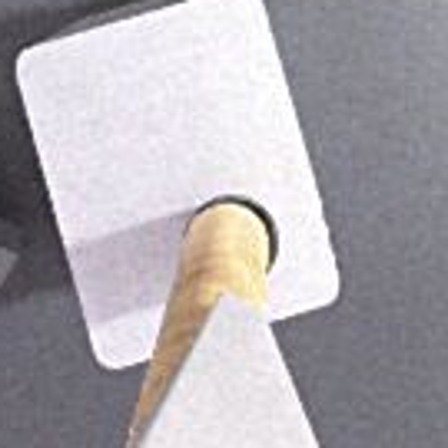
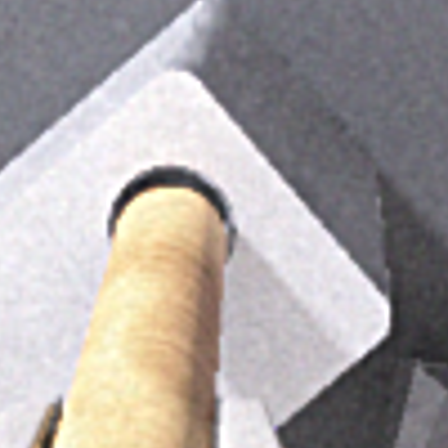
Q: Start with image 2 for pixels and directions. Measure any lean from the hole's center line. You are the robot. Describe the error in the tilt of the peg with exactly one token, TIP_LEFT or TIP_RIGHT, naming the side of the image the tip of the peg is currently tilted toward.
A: TIP_LEFT
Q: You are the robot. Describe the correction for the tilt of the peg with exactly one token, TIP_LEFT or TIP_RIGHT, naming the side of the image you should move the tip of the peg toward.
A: TIP_RIGHT
